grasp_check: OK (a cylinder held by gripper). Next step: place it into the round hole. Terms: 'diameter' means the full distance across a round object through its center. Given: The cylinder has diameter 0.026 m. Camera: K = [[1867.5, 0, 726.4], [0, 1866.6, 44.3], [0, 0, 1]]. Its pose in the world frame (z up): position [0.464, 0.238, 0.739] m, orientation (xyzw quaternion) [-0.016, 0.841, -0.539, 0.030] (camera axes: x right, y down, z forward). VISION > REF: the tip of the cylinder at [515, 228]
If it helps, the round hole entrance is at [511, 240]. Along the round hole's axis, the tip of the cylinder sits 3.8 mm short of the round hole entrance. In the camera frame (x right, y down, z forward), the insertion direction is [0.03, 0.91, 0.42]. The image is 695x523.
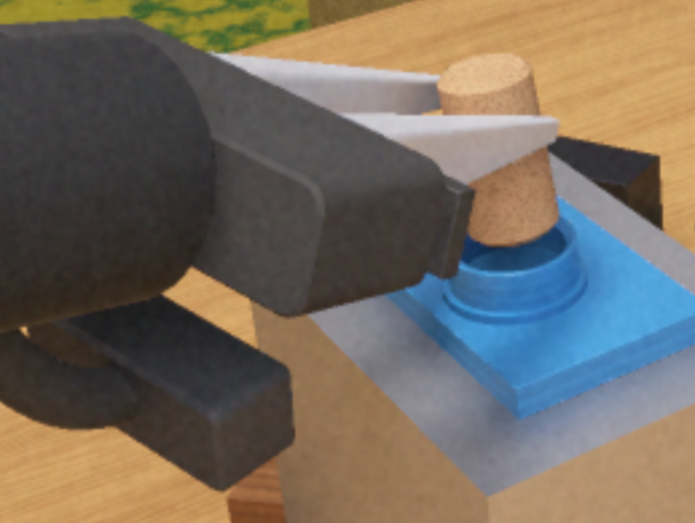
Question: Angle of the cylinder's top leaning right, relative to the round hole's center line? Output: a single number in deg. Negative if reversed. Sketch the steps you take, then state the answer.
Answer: Tip at [515, 228]
30 mm back along its center line: [495, 131]
If it were straight, that would be at [506, 133]
The difference has a component of 10.5 px left
At about 3.69 px/mm, that's 10.5 / 3.69 = 2.8 mm
Its top leans asin(2.8 / 30) = 5° that way, so its tip points right
Answer: -5

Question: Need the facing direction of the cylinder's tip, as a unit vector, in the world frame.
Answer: [-0.11, 0.06, -0.99]

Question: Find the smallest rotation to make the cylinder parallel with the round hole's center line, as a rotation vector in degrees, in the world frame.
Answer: [-3, -6, 0]

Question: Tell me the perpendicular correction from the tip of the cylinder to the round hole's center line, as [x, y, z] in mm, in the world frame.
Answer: [1.4, -0.1, 0.0]

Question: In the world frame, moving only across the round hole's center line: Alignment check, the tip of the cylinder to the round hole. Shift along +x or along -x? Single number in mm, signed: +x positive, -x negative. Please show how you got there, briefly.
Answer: Move right ≈ -1.4 mm, along [-0.98, -0.21, 0.00]
Move farther from the camera ≈ 0.4 mm, along [0.21, -0.98, 0.00]
x: -1.4 × -0.98 + 0.4 × 0.21 = 1.5 mm
Answer: +1.5
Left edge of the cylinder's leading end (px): [476, 236]
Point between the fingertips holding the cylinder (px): [509, 108]
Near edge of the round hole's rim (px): [513, 267]
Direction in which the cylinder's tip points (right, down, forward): [0.14, 0.93, 0.35]
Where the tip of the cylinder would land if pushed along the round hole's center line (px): [516, 240]
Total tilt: 7°
